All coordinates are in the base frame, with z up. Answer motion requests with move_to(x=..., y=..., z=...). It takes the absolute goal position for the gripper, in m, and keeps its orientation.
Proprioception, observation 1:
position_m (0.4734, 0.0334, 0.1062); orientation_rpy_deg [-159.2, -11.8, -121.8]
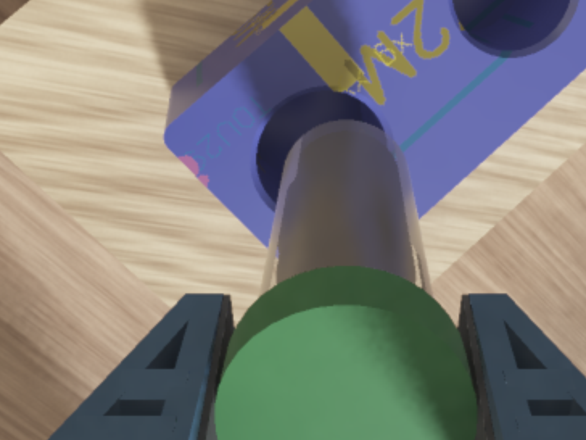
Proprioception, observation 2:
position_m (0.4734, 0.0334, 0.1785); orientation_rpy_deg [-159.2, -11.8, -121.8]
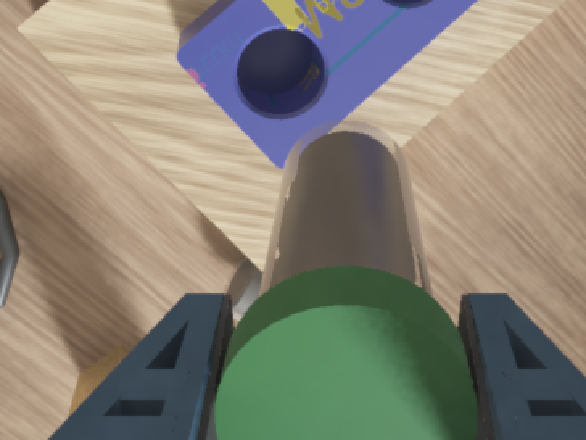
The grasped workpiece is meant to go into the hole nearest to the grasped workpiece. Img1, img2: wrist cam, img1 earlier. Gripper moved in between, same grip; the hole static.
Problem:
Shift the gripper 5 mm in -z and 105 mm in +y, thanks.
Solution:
move_to(x=0.4734, y=0.1384, z=0.1735)
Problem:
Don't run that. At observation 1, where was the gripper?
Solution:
(0.4734, 0.0334, 0.1062)
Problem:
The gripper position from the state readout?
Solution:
(0.4734, 0.0334, 0.1785)
